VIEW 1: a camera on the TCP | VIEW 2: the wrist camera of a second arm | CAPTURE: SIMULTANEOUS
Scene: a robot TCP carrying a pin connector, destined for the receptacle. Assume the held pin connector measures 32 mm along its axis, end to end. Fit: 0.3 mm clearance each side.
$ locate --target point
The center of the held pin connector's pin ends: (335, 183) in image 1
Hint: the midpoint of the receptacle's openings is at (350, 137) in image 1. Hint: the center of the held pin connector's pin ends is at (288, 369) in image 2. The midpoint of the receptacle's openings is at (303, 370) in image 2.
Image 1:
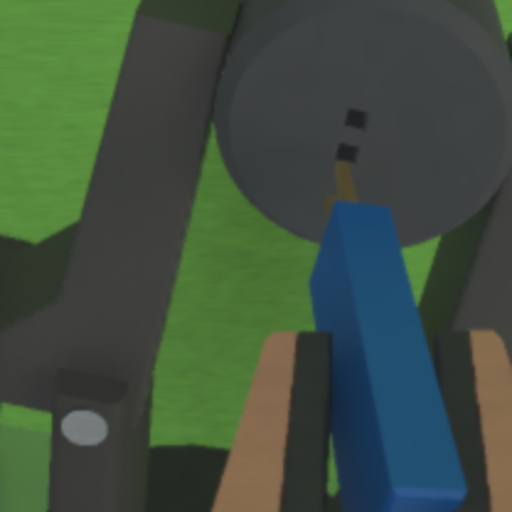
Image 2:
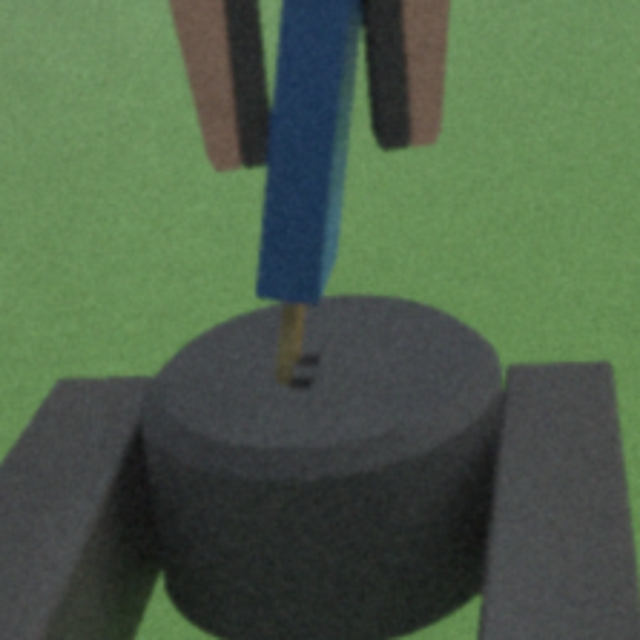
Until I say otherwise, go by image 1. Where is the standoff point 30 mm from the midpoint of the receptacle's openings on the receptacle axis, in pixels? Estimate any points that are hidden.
(338, 430)

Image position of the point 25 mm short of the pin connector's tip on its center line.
(388, 437)

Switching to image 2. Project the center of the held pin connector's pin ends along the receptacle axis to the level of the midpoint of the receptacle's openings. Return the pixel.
(290, 393)

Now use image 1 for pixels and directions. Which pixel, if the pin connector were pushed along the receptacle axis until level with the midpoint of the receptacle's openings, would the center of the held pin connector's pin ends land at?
(336, 169)

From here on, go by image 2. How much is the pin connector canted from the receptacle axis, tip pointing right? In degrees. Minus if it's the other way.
-9.8

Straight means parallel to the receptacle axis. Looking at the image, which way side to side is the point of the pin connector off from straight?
Left

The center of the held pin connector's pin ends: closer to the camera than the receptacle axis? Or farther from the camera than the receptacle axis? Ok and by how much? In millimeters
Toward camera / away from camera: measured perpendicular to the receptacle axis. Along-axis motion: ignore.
closer, 3.3 mm

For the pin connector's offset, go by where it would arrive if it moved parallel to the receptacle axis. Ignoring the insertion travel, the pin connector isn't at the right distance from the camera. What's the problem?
It's too close to the camera.

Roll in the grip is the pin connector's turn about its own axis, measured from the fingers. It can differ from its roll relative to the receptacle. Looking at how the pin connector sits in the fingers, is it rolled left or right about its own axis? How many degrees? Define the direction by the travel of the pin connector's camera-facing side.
left, 16.5°
